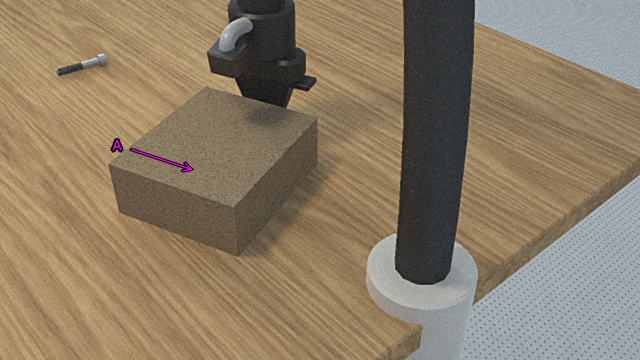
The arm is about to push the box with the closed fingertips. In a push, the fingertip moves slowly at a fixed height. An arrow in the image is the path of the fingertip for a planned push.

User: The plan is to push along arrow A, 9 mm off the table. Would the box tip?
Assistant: No.
